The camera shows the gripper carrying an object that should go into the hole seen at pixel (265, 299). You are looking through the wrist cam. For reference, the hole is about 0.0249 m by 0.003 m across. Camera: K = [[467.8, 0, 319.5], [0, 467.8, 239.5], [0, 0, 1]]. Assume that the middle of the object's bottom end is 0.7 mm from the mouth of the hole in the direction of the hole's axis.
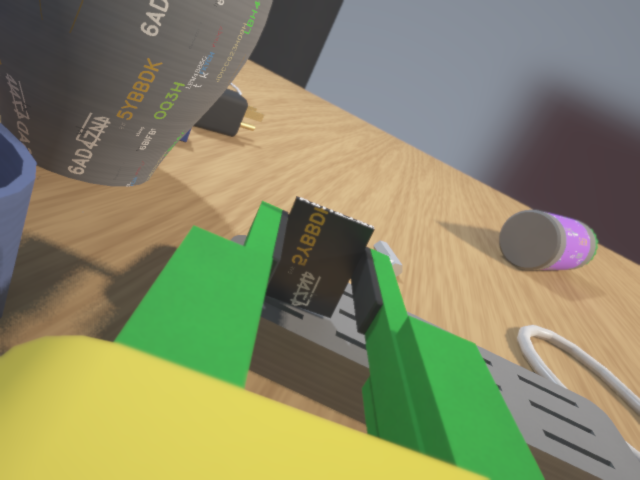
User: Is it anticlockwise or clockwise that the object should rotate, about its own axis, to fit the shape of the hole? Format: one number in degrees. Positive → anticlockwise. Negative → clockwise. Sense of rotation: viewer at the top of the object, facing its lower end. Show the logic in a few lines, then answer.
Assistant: Across its lower end, its midline runs from [257, 290] to [330, 317]
Matched to the hole, that would run from [258, 288] to [330, 319]
So it's rolled about 7° anticlockwise
Final answer: -7
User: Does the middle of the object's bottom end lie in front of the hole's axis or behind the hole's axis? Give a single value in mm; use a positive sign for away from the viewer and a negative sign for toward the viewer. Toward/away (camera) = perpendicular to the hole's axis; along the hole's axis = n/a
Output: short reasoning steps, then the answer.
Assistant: Lower end at [294, 304], hole at [265, 299]
Gap along the axis ≈ 0.7 mm
Pushed straight in, it lands at [293, 305]
Its miss has a component of 6.8 px away from the viewer
Scale that way ≈ 1.67 px/mm
Offset = 6.8 / 1.67 = 4.1 mm
Final answer: +4.1
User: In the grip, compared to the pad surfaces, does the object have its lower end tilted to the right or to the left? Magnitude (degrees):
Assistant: 3° right
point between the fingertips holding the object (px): [319, 242]
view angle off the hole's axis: 60°
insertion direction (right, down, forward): [-0.43, 0.83, 0.36]
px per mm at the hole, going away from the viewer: 1.7
